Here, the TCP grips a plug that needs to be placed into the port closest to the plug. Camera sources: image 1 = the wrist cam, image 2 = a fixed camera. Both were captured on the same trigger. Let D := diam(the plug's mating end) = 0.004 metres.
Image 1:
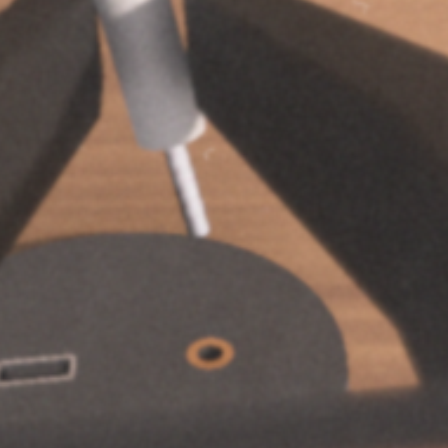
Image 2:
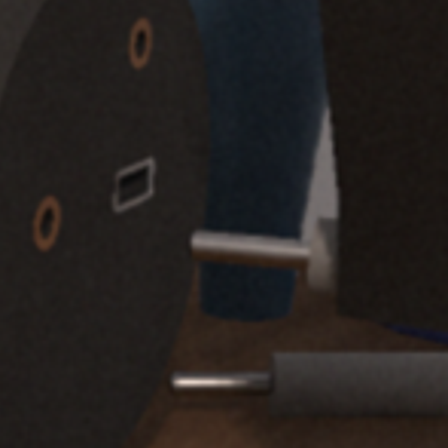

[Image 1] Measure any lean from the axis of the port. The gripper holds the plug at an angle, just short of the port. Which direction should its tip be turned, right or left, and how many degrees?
Left, 10 degrees
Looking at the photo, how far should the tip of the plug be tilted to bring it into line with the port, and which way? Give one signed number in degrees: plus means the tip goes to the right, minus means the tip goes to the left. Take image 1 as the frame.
-10°
